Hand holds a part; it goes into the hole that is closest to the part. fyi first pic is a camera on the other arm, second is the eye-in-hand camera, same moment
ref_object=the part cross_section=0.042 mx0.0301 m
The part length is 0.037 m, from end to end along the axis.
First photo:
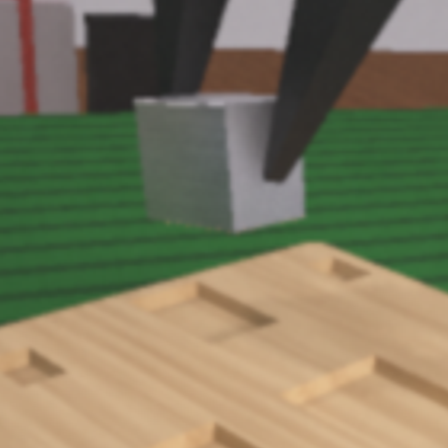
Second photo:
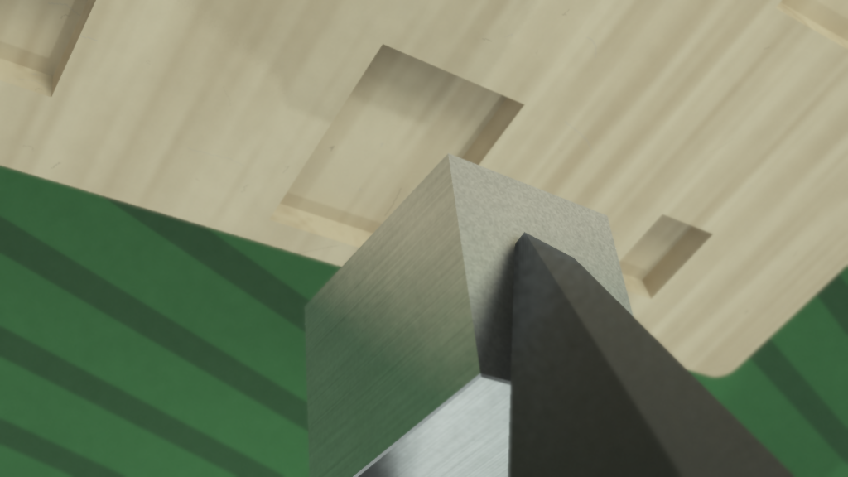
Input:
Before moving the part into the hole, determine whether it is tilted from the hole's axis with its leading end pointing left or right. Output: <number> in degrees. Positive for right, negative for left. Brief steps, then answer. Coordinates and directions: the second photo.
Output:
Leading end at (450, 261)
30 mm back along its center line: (473, 428)
If it were straight, that would be at (498, 408)
The difference has a component of 30.0 px left
At about 7.07 px/mm, that's 30.0 / 7.07 = 4.2 mm
Its tail end leans asin(4.2 / 30) = 8° that way, so its leading end points right
Answer: 8

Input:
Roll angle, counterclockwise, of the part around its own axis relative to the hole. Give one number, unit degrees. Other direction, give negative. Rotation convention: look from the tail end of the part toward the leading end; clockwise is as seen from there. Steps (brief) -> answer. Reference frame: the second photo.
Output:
Across its leading end, its midline runs from (370, 234) to (523, 285)
Matched to the hole, that would run from (370, 234) to (523, 285)
So it's rolled about 0°
Answer: 0

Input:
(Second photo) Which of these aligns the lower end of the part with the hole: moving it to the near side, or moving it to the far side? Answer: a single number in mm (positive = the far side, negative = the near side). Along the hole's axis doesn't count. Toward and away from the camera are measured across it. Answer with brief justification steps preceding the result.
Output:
The second photo: leading end at (450, 261), hole at (395, 163)
The first photo: leading end at (225, 217), hole at (203, 311)
Let g be the gap along the axis, d the offset away from the second photo's camera, and s the offset to the right in the second photo
s ≈ 4.1 mm
In the second photo it looks 17.6 mm out along the axis: 0.65 g + 0.76 d - 0.01 s = 17.6
In the first photo it looks 30.0 mm out along the axis: 0.92 g + 0.02 d - 0.4 s = 30.0
Solving: g = 34.5 mm, d = -6.3 mm
Answer: 6.3

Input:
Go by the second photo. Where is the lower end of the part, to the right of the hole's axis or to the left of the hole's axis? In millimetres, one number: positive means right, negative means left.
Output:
4.1

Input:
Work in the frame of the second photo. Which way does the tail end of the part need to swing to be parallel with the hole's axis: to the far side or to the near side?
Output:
Near side

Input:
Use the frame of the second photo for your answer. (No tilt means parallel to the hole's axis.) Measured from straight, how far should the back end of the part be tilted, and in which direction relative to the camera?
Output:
7°, toward the camera
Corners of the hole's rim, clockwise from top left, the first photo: (127, 300), (197, 281), (280, 321), (210, 344)
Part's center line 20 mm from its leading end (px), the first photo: (220, 154)
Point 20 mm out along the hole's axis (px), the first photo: (205, 255)
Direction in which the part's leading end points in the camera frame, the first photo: [0.03, 0.93, 0.37]
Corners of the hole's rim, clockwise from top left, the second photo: (382, 43), (524, 104), (405, 261), (269, 219)
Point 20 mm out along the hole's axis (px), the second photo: (416, 234)
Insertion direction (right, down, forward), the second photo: [-0.21, -0.67, 0.71]
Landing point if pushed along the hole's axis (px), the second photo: (408, 131)
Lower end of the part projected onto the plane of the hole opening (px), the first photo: (221, 317)
